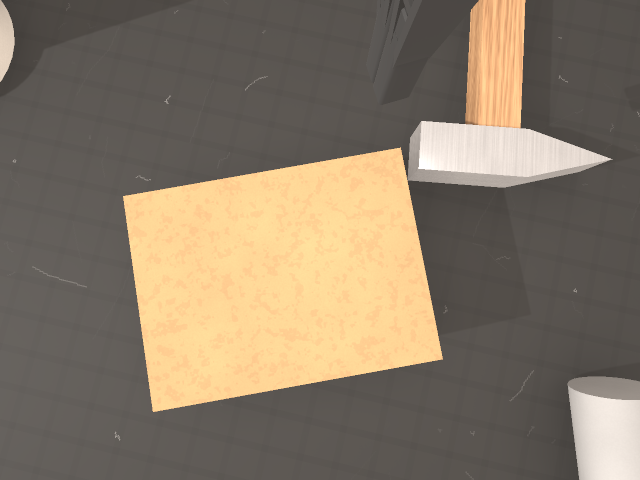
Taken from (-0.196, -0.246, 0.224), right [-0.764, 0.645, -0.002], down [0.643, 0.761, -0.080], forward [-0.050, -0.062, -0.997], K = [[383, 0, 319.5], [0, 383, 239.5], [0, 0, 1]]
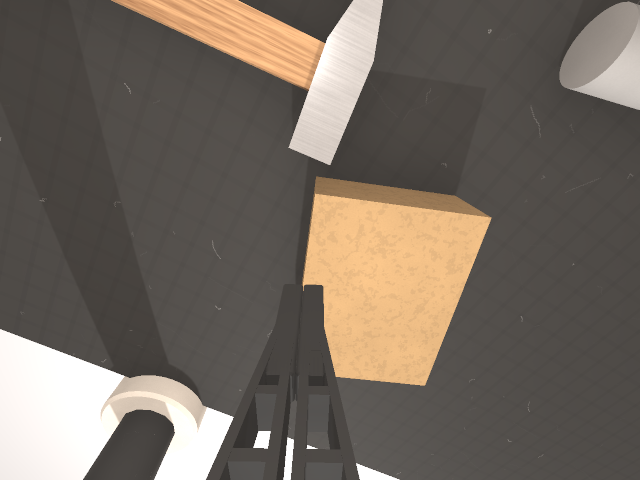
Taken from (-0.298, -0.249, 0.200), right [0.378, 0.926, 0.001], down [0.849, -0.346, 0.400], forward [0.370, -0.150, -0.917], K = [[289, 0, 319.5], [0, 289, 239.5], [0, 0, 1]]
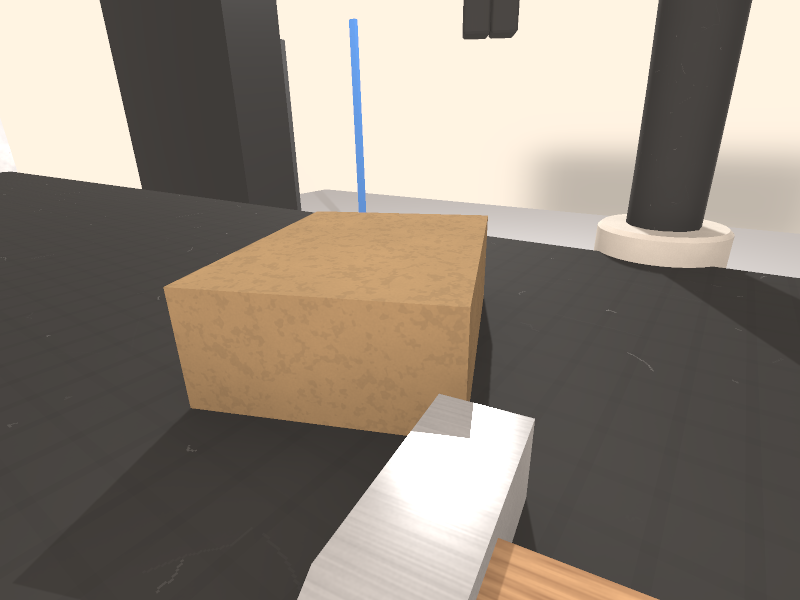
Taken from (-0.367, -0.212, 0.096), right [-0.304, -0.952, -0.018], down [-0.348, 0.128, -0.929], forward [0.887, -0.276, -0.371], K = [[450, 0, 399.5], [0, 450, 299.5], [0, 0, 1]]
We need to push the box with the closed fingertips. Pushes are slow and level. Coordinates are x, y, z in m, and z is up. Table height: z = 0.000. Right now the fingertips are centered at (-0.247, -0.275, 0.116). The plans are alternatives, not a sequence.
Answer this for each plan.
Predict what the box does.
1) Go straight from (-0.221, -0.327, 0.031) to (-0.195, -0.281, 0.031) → It slides along with almost no turn.
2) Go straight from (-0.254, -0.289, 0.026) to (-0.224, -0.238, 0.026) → It slides, and turns clockwise by about 25° (seen from above).
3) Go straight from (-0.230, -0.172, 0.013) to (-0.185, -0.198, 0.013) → It slides, and turns clockwise by about 15° (seen from above).
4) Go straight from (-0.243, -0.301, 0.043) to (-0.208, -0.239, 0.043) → It slides, and turns clockwise by about 30° (seen from above).
